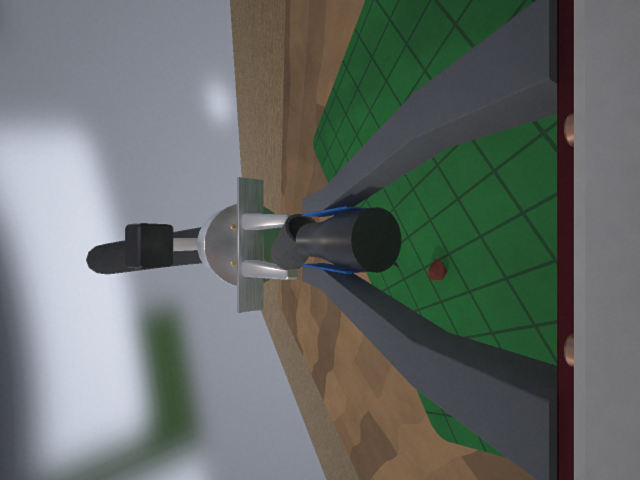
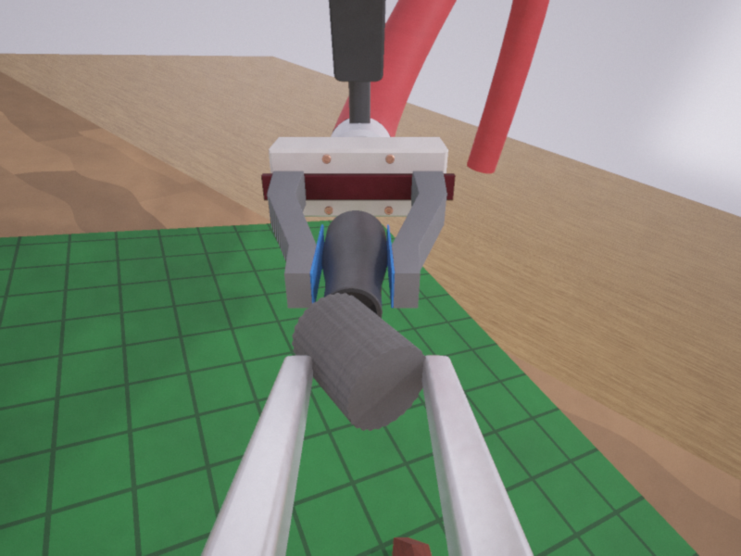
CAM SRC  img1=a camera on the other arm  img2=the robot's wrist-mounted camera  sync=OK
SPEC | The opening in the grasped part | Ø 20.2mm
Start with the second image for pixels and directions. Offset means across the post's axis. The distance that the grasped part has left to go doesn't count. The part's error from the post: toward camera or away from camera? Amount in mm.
Away from camera, 0.8 mm.
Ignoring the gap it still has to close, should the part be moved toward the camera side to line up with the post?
Yes
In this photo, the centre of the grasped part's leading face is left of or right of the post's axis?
Left
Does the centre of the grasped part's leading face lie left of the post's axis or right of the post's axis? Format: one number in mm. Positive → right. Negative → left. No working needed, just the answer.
-6.2
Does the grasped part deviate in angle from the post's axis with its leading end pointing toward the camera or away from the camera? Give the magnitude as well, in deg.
Away, 4°
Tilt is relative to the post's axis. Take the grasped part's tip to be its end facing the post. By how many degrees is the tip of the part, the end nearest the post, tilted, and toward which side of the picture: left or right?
34° to the left
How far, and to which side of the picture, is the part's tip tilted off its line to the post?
34° to the left
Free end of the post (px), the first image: (310, 239)
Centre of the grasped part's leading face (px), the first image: (304, 229)
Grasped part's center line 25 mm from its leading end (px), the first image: (290, 251)
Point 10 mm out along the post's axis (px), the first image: (303, 239)
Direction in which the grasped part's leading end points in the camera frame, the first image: [0.41, -0.56, -0.72]
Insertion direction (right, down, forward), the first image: [0.49, 0.00, -0.87]
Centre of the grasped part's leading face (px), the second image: (329, 330)
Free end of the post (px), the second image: (351, 313)
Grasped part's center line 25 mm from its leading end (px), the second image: (378, 378)
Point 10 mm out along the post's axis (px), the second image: (350, 332)
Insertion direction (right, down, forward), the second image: [0.00, -0.48, 0.88]
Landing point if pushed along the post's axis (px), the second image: (331, 314)
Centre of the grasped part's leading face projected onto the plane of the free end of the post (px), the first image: (311, 229)
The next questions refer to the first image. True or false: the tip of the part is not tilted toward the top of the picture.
False
